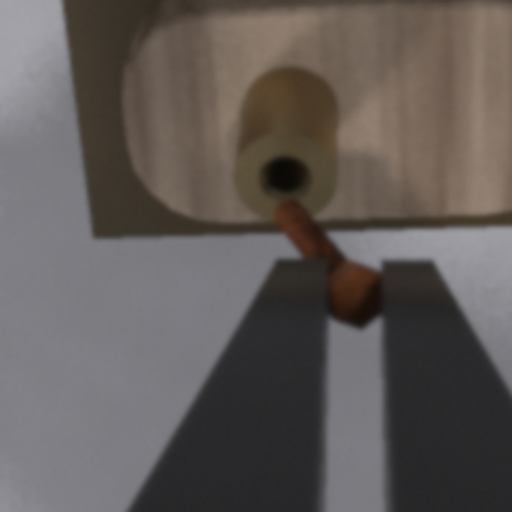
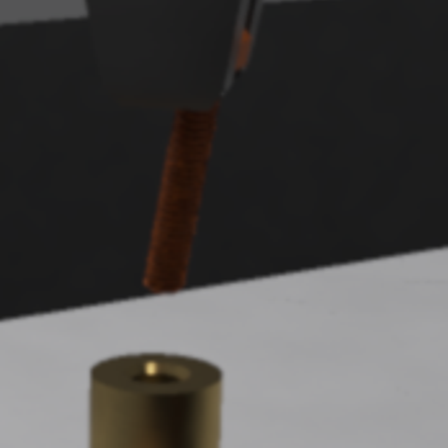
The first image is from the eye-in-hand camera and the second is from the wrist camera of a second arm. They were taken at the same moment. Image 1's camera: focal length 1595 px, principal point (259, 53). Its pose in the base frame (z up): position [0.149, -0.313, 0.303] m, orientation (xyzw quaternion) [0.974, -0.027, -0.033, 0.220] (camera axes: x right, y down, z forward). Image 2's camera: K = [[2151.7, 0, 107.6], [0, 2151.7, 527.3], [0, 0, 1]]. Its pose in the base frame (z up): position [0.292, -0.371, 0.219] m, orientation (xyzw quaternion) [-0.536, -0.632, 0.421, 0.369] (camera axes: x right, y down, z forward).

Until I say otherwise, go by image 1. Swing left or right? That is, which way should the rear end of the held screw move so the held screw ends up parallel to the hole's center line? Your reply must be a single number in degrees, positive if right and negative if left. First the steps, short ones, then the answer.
Tip at (288, 213)
20 mm back along its center line: (355, 294)
If it were straight, that would be at (278, 342)
The difference has a component of 72.4 px right
At about 12.39 px/mm, that's 72.4 / 12.39 = 5.8 mm
Its rear end leans asin(5.8 / 20) = 17° that way, so its tip points left
Answer: -17
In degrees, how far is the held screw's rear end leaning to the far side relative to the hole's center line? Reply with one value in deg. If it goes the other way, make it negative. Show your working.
Tip at (288, 213)
20 mm back along its center line: (355, 294)
If it were straight, that would be at (278, 342)
The difference has a component of 44.0 px to the near side
At about 10.33 px/mm, that's 44.0 / 10.33 = 4.3 mm
Its rear end leans asin(4.3 / 20) = 12° that way, so its tip points to the far side
Answer: -12
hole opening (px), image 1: (285, 178)
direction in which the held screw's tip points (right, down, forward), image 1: [-0.25, -0.23, 0.94]
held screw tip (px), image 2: (163, 284)
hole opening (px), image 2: (156, 372)
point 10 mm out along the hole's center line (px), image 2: (159, 243)
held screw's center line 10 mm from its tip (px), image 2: (185, 169)
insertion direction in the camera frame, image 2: [-0.01, 0.93, 0.37]
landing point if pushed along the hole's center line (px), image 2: (161, 375)
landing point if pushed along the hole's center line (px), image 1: (290, 174)
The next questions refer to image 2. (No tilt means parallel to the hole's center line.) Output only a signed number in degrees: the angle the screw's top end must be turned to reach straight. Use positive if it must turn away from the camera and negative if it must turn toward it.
20
